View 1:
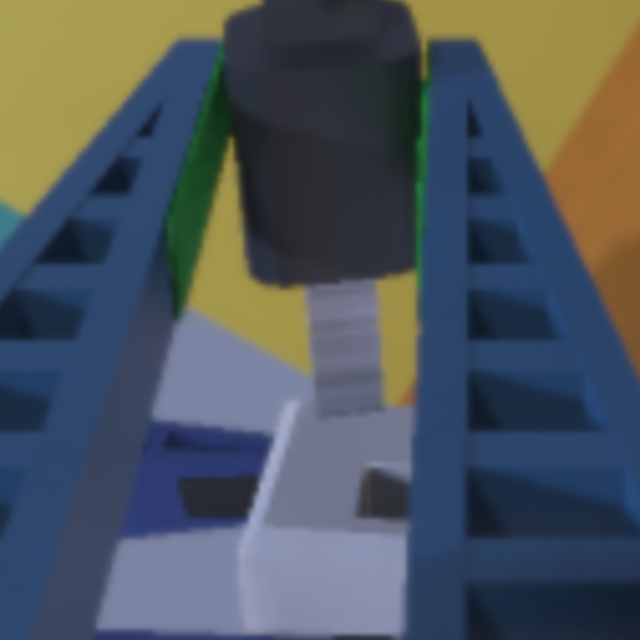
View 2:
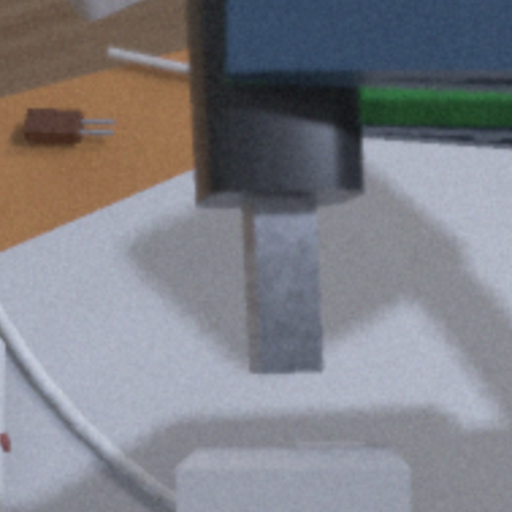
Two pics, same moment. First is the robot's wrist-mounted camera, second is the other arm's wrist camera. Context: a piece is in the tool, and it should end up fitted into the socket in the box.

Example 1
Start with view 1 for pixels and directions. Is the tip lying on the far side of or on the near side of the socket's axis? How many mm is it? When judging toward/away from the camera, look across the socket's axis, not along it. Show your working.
View 1: tip at (348, 396), socket at (399, 491)
View 2: tip at (285, 372), socket at (330, 444)
Let g be the gap along the axis, d the offset away from view 1's camera, and s the offset to the right in view 1
s ≈ -4.4 mm
In view 1 it looks 8.8 mm out along the axis: 0.76 g + 0.65 d + 0.01 s = 8.8
In view 2 it looks -4.4 mm across the axis (right is positive): -0.99 d - 0.16 s = -4.4
Solving: g = 7.2 mm, d = 5.2 mm
So: 5.2 mm to the far side

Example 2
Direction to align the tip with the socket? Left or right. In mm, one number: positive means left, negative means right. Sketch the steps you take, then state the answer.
Tip at (348, 396), socket at (399, 491)
Gap along the axis ≈ 7.2 mm
Pushed straight in, it lands at (351, 457)
Its miss has a component of 47.4 px left
Scale that way ≈ 10.67 px/mm
Offset = 47.4 / 10.67 = 4.4 mm
So: -4.4

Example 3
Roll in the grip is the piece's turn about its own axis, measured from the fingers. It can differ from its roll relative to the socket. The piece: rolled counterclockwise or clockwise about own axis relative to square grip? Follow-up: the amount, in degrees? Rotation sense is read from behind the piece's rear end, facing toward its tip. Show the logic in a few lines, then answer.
Across its tip, its midline runs from (315, 400) to (381, 392)
Square in the fingers, that would run from (315, 397) to (381, 395)
So it's rolled about 9° counterclockwise
So: 9° counterclockwise

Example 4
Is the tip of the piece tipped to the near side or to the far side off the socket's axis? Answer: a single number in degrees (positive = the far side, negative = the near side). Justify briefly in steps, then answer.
If it were straight, the piece would be seen about 52° from end-on
It's seen about 55° from end-on
Its rear end leans 55 - 52 = 3° to the far side, so its tip points to the near side
So: -3

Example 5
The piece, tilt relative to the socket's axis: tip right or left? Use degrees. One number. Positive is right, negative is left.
+2

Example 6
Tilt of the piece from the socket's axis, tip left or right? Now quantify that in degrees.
2° right

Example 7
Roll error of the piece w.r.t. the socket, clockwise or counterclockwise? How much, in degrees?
15° counterclockwise

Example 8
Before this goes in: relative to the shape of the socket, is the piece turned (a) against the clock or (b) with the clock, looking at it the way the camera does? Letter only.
a
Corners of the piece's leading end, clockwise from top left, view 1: (313, 381), (377, 373), (385, 411), (317, 419)
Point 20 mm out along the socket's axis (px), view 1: (395, 313)
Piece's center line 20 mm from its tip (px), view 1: (333, 208)
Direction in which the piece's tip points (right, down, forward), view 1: [0.03, 0.91, 0.41]
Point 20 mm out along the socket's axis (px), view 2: (330, 248)
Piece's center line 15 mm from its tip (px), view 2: (279, 219)
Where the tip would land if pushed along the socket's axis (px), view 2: (286, 445)
